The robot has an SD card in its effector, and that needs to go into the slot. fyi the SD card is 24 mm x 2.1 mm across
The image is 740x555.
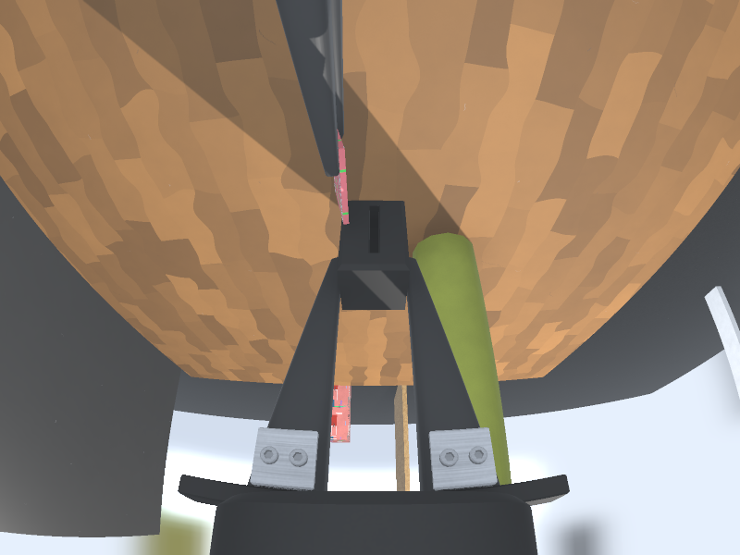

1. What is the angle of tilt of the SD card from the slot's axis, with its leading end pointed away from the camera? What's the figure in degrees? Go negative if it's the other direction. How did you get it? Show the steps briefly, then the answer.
If it were straight, the SD card would be seen about 49° from end-on
It's seen about 54° from end-on
Its back end leans 54 - 49 = 5° further from the camera, so its leading end points nearer to the camera
Answer: -5

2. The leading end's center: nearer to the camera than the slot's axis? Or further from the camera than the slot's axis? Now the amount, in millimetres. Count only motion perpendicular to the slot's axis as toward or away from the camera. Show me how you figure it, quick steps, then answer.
Leading end at (341, 206), slot at (374, 227)
Gap along the axis ≈ 1.3 mm
Pushed straight in, it lands at (341, 209)
Its miss has a component of 20.1 px further from the camera
Scale that way ≈ 1.72 px/mm
Offset = 20.1 / 1.72 = 11.7 mm
Answer: 11.7 mm further

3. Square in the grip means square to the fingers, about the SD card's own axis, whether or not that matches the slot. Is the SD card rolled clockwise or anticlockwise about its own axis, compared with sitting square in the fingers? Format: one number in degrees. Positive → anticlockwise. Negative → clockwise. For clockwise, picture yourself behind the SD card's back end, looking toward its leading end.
+13

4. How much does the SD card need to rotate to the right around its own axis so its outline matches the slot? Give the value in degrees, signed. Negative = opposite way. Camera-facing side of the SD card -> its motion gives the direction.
-13
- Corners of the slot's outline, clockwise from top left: (369, 205), (379, 205), (379, 252), (368, 252)
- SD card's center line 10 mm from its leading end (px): (340, 185)
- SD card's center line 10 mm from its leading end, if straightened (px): (339, 187)
